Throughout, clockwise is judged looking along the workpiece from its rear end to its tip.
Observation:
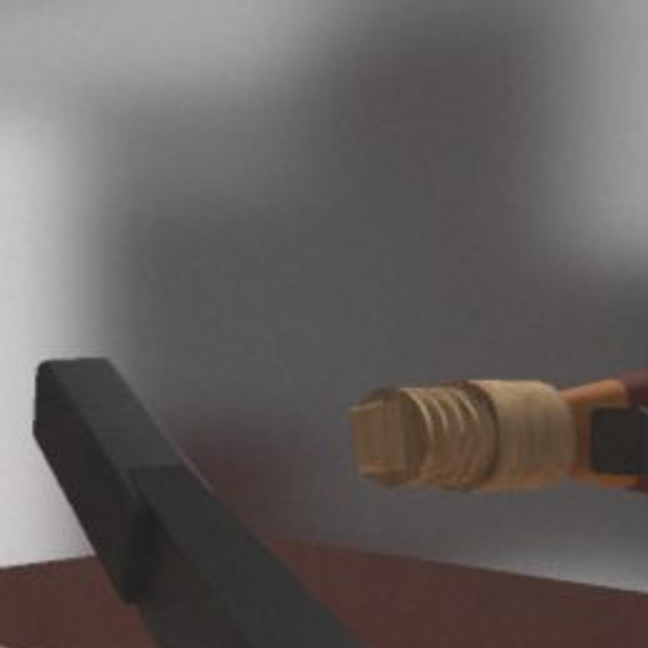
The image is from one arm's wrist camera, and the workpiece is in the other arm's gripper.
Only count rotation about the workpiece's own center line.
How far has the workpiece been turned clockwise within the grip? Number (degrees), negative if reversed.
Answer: +9
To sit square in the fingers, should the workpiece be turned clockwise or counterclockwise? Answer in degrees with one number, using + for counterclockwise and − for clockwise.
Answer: +9
